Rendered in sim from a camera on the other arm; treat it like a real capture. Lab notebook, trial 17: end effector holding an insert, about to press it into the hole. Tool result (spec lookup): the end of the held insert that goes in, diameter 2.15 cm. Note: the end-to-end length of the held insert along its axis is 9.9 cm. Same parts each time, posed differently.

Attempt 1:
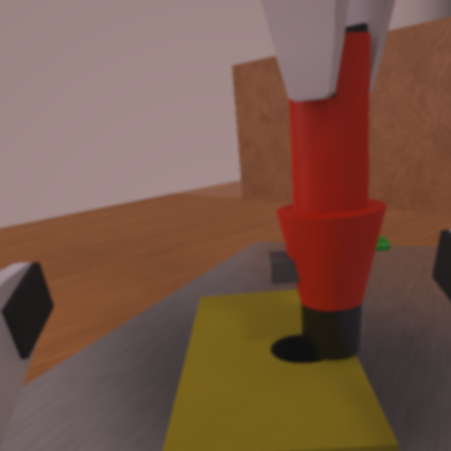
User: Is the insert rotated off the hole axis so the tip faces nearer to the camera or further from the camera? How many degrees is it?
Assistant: 0°

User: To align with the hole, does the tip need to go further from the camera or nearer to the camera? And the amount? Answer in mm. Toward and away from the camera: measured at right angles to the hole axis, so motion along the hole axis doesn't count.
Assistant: Further, 2 mm

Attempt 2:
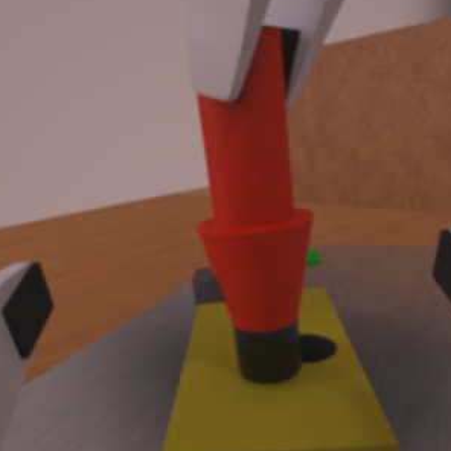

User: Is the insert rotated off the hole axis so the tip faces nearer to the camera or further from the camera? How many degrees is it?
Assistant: Further, 1°

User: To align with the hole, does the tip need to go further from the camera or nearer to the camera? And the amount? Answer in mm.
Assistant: Further, 18 mm

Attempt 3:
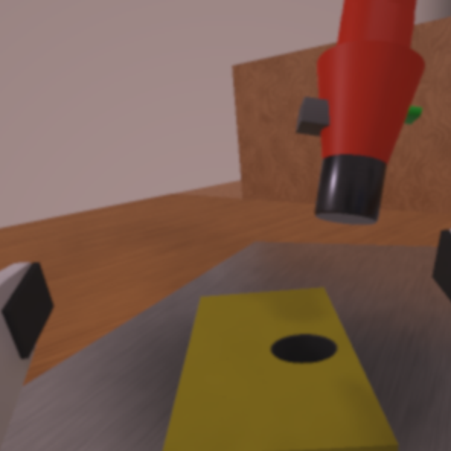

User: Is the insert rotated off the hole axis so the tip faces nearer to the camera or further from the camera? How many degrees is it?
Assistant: Nearer, 21°

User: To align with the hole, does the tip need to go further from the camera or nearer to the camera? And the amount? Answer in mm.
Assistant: Nearer, 5 mm

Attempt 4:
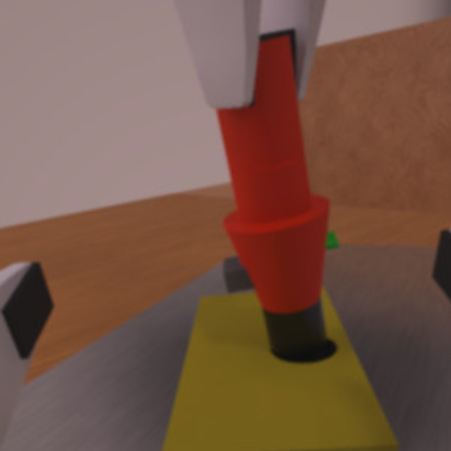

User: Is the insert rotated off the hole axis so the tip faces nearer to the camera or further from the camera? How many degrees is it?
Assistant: Further, 8°

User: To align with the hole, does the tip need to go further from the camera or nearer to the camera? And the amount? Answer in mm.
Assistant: Nearer, 1 mm

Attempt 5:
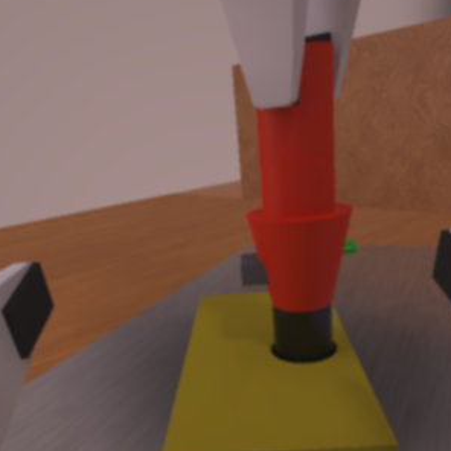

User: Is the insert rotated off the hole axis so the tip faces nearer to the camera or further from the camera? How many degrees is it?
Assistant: 0°

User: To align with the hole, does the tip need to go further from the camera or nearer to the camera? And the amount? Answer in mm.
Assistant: 0 mm

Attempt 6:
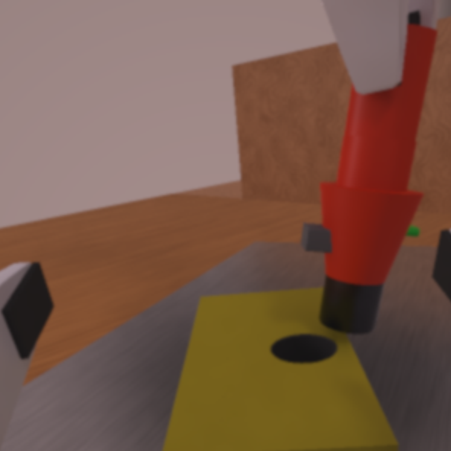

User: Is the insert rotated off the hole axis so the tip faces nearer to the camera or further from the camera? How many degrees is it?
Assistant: Nearer, 4°

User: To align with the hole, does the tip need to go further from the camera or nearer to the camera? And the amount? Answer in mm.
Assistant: Nearer, 10 mm

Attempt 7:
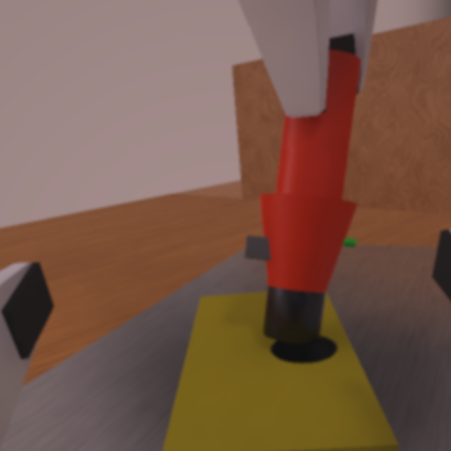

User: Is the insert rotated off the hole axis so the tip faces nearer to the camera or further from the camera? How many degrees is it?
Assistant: Nearer, 15°

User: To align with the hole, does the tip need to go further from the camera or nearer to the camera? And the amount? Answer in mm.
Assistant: Nearer, 3 mm

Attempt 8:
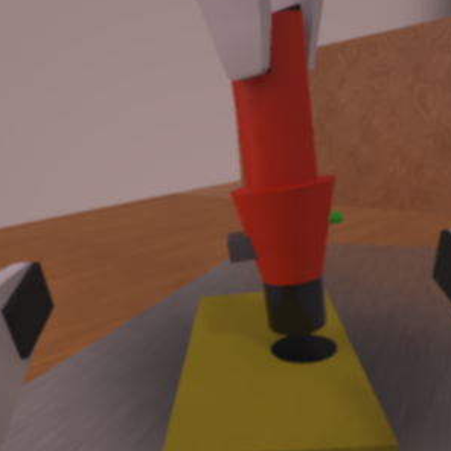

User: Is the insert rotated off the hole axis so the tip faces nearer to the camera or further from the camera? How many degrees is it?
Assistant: Nearer, 2°

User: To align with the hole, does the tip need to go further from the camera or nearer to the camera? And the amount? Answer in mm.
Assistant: Nearer, 1 mm
